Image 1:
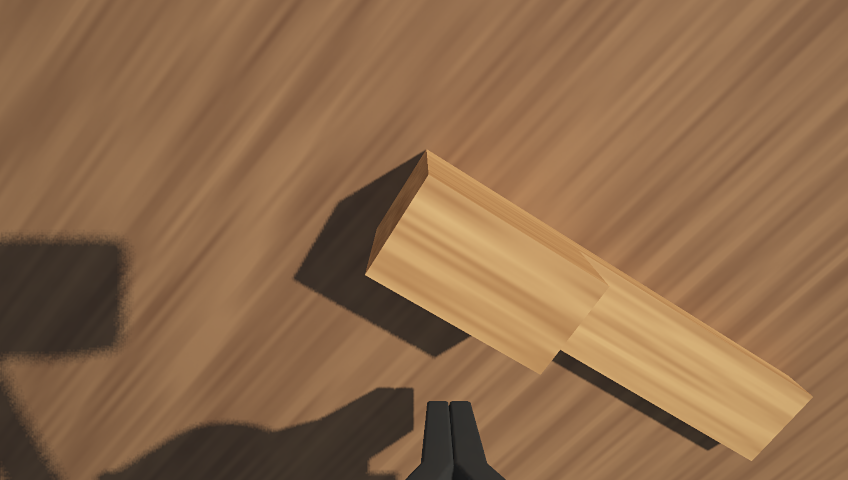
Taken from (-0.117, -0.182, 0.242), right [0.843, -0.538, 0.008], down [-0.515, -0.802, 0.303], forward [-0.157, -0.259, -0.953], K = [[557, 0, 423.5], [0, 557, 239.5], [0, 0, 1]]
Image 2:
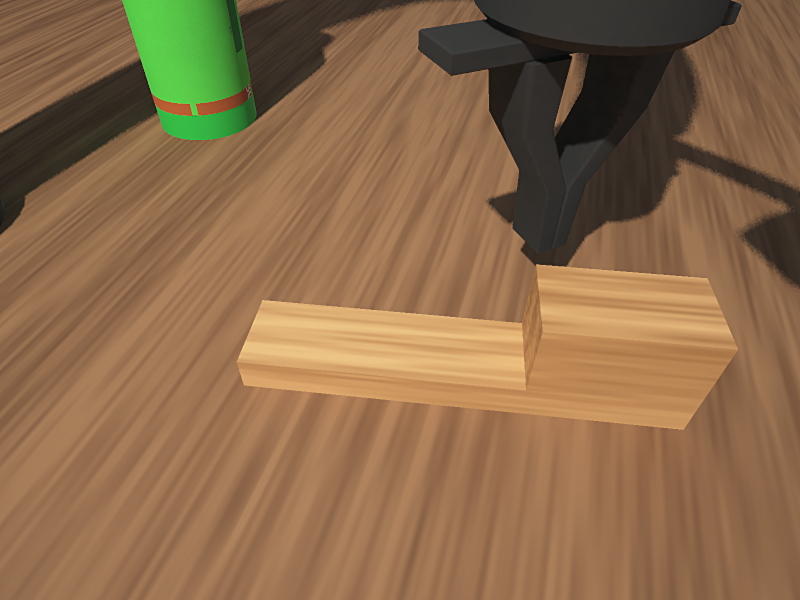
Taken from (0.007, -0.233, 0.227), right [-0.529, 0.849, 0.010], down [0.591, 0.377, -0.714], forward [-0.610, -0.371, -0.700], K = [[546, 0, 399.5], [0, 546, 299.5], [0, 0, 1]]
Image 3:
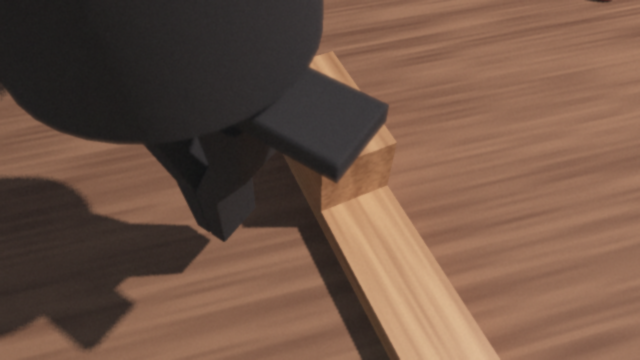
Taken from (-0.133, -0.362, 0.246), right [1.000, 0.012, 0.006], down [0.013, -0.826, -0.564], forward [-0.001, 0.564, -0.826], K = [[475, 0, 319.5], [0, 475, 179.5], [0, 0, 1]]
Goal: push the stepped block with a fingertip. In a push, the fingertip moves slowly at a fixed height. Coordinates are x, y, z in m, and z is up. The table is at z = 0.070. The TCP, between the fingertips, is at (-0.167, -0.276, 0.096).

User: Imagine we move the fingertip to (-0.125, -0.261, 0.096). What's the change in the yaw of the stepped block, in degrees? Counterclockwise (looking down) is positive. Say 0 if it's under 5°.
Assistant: 0

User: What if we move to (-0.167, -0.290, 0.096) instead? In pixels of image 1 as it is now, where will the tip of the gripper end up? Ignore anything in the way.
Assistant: (471, 460)

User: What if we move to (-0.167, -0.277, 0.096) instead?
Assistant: (449, 427)
